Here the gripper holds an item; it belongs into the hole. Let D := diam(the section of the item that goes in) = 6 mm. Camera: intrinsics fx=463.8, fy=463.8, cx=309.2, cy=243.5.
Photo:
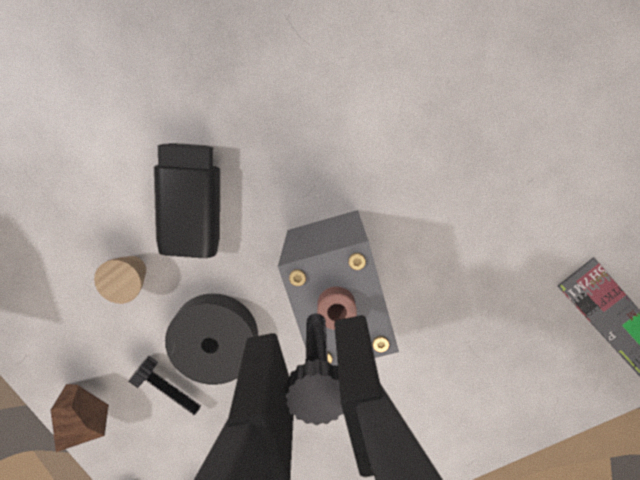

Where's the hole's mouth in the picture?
(337, 312)
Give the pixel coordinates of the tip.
(316, 321)
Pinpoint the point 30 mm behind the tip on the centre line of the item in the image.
(317, 387)
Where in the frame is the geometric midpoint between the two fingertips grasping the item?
(313, 359)
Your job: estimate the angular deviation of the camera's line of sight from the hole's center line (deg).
25 deg
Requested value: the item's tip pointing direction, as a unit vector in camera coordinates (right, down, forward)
[0.00, -0.36, 0.93]
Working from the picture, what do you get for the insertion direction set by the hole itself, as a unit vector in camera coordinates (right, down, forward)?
[0.02, -0.29, 0.96]
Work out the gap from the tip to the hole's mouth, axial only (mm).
16.1 mm
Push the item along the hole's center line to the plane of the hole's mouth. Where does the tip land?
(316, 299)
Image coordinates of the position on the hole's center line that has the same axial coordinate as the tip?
(338, 335)
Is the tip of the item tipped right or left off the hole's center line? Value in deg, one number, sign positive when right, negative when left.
-1
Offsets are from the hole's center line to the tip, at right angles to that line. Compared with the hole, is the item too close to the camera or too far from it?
Too close
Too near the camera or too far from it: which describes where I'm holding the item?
Too near the camera.
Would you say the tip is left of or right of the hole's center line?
left
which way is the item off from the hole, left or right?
left
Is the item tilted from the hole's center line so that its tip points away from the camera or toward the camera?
toward
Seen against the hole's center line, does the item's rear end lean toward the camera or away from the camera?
away
